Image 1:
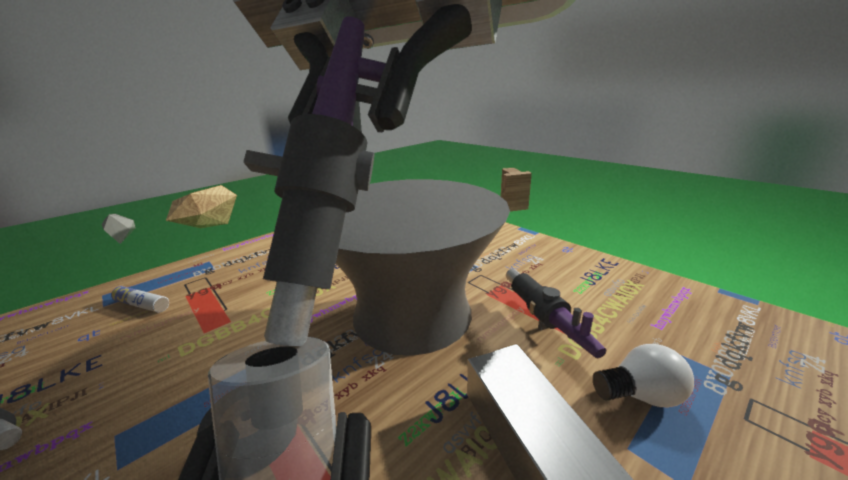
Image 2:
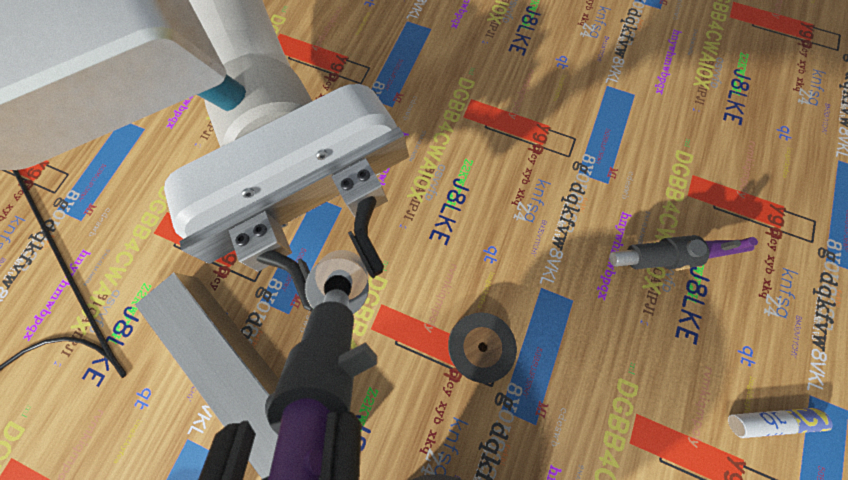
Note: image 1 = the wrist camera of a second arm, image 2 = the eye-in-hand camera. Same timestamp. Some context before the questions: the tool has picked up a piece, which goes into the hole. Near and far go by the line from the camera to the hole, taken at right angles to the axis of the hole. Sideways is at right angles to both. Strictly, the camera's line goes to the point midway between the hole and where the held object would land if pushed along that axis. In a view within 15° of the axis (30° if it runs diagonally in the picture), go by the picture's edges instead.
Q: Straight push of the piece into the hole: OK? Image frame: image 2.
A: No. Swing the piece's tail end 4° right and 20° up in the image, pivoting on its tip. Move the piece 3 mm up in the image. Then guide it straight in.
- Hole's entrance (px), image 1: (272, 356)
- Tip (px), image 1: (284, 342)
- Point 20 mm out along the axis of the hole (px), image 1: (261, 254)
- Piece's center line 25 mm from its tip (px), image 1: (310, 224)
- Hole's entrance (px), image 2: (337, 288)
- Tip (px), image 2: (337, 298)
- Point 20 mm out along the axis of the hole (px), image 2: (332, 302)
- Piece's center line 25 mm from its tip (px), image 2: (325, 349)
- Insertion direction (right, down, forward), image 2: [-0.16, -0.05, 0.99]
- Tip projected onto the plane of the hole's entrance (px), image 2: (337, 297)
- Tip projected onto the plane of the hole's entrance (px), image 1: (285, 349)
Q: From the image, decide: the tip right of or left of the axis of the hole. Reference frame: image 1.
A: Right
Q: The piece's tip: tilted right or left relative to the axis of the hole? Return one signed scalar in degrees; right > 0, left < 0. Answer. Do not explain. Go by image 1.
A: -18
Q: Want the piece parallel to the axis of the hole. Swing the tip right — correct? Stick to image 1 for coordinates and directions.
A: Yes
